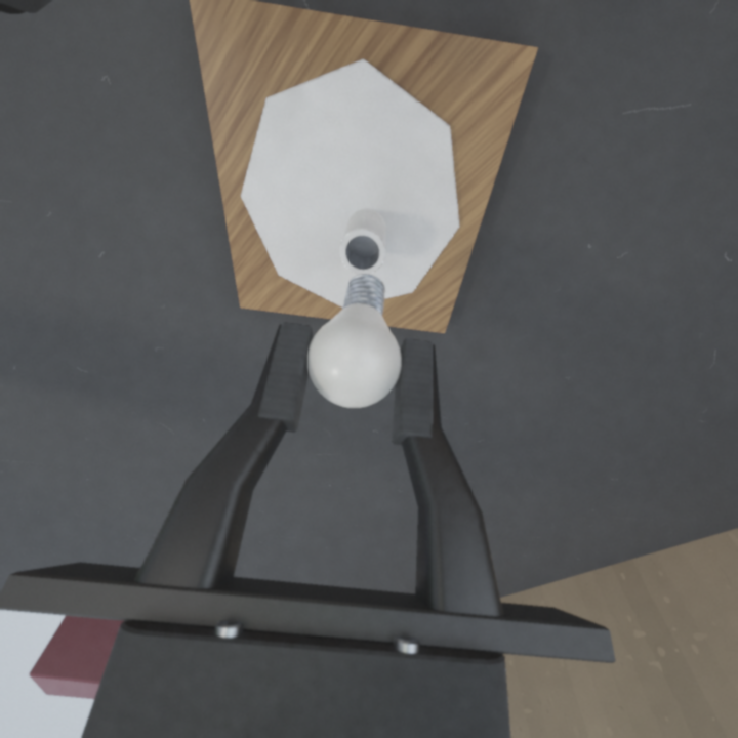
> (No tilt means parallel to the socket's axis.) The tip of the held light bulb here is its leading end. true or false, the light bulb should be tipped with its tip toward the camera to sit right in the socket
false
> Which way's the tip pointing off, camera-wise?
Toward the camera.
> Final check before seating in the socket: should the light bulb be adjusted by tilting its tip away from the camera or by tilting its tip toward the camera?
It should be adjusted by tilting its tip 20.6° away from the camera.
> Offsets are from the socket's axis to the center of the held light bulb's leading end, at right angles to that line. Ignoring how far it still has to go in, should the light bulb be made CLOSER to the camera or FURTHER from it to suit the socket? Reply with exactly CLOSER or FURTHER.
CLOSER
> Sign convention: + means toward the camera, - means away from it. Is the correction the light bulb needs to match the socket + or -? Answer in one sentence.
The correction is +.
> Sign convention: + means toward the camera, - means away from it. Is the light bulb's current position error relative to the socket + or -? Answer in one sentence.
The error is -.
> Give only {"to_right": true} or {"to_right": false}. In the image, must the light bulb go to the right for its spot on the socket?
{"to_right": false}
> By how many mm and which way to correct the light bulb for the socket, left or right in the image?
3 mm left
